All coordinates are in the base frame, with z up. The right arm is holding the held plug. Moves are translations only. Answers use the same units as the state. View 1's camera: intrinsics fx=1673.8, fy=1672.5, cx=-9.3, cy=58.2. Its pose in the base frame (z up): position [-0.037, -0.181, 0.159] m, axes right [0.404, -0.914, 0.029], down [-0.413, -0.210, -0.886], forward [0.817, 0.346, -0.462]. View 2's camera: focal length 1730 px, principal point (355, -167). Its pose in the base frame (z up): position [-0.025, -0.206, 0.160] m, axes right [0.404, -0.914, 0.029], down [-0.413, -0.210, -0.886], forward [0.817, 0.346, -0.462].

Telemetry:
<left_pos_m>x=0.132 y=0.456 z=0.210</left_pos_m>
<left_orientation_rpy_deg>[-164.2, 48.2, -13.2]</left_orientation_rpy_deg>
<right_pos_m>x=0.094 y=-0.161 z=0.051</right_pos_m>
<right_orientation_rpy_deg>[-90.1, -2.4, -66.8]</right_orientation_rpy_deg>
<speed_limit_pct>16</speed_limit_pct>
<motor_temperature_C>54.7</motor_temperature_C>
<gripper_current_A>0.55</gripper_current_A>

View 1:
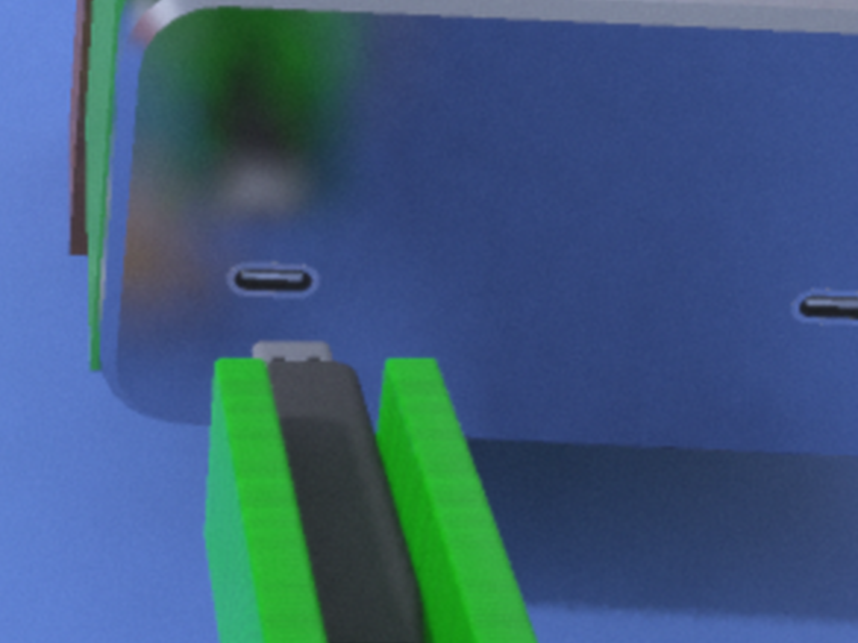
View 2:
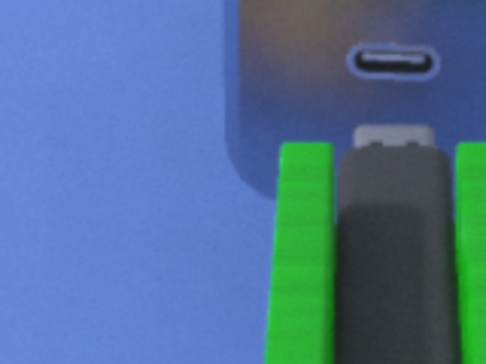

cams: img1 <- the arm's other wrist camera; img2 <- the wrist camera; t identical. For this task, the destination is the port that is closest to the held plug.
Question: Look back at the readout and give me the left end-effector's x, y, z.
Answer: x=0.132 y=0.456 z=0.210
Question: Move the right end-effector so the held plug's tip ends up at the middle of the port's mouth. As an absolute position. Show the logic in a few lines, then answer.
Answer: Now at x=0.094 y=-0.161 z=0.051
Move by x=0.012 y=0.005 z=-0.001
x: 0.094 + 0.012 = 0.106
y: -0.161 + 0.005 = -0.156
z: 0.051 - 0.001 = 0.050
=> x=0.106 y=-0.156 z=0.050
